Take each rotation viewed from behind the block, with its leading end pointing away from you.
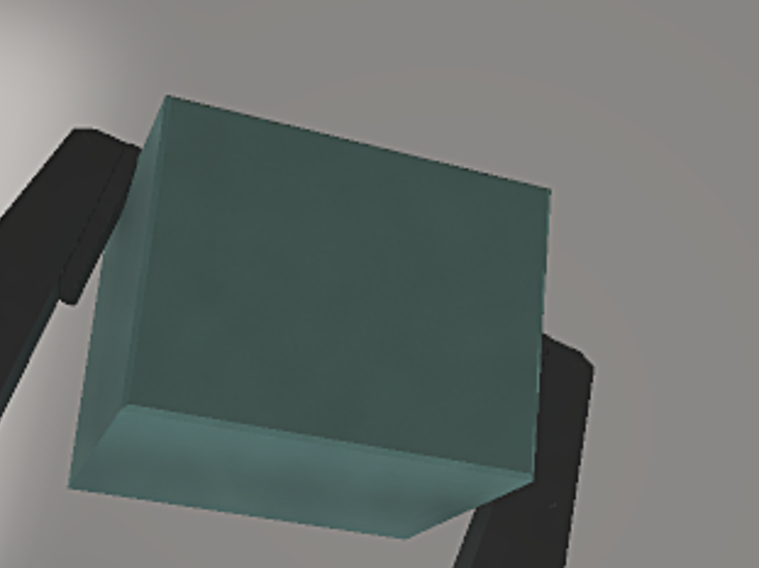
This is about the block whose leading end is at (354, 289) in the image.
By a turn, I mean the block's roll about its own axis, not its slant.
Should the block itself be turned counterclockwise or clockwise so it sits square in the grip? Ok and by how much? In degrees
16° counterclockwise

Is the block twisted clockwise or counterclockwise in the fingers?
Clockwise

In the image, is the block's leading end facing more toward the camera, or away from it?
Toward
